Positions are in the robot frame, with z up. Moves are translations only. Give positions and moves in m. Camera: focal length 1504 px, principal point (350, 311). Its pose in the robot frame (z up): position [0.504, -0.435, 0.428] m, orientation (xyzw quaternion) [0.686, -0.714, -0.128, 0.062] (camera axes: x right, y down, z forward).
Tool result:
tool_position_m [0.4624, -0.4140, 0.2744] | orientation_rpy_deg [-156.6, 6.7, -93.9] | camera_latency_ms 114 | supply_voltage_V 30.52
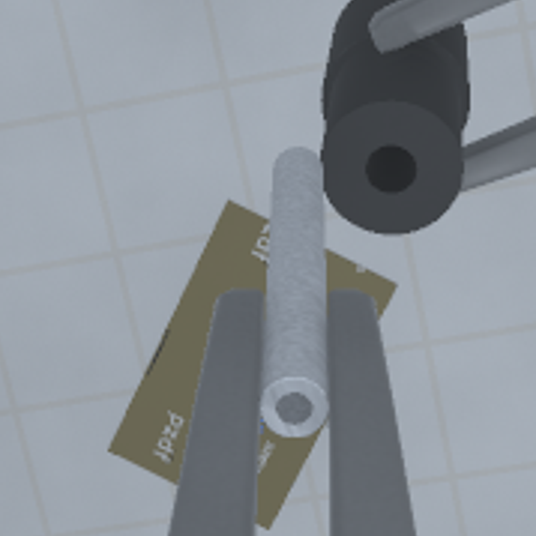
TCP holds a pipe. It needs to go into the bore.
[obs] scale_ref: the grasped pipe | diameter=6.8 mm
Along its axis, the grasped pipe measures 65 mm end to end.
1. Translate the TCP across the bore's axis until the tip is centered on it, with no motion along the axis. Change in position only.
[-0.0016, -0.0125, -0.0007]
